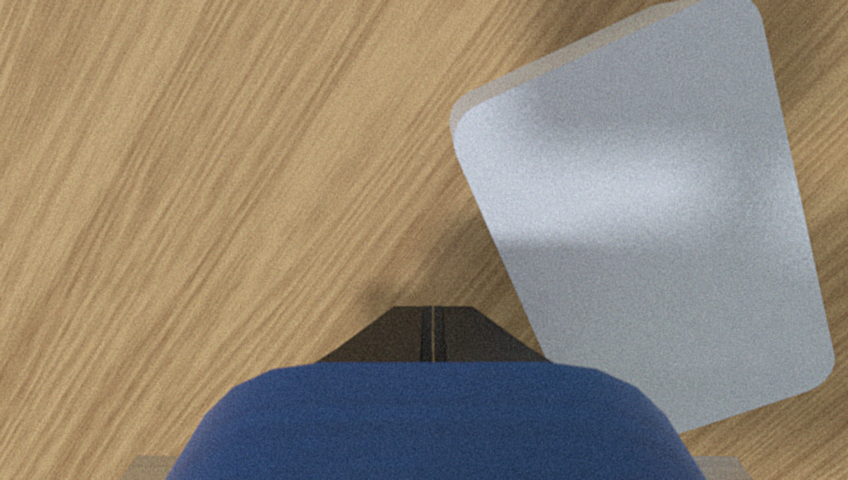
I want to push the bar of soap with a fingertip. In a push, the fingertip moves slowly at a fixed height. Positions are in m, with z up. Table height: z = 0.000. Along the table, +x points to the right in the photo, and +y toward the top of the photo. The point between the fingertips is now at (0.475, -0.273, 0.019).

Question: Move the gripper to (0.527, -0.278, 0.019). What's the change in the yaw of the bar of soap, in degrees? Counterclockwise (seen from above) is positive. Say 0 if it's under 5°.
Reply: 35

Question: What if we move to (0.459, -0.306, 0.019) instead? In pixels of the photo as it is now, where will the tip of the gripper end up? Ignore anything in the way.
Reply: (373, 439)

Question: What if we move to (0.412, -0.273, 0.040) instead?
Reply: (118, 383)
